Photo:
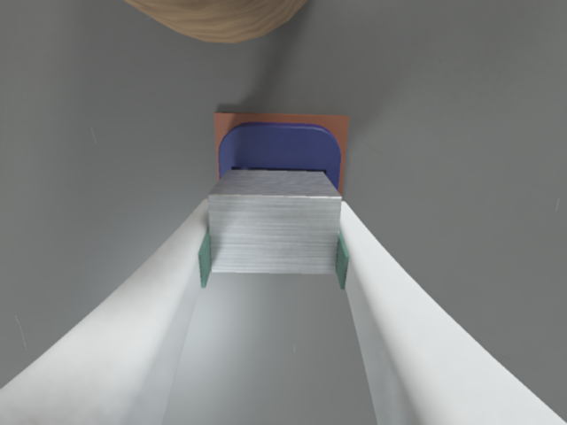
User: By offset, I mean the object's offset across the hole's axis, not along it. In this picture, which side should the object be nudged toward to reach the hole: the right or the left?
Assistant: It should be nudged toward the right.
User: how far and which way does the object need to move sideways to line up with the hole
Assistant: 1.2 mm right
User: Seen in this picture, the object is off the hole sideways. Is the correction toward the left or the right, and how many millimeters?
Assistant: Toward the right, 1.2 mm
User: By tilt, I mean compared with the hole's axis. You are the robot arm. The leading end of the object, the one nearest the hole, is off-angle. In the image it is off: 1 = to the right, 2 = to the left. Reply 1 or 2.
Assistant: 2
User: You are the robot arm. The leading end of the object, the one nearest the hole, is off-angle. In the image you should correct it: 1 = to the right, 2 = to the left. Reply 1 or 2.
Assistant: 1
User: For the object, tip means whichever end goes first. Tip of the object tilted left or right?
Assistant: Left
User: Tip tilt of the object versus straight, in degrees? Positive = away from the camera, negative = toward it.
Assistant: +6.3°
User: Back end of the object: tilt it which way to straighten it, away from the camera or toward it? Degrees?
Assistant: Away from the camera, 6.3°
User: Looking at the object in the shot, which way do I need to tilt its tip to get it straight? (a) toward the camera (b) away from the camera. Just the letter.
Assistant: a
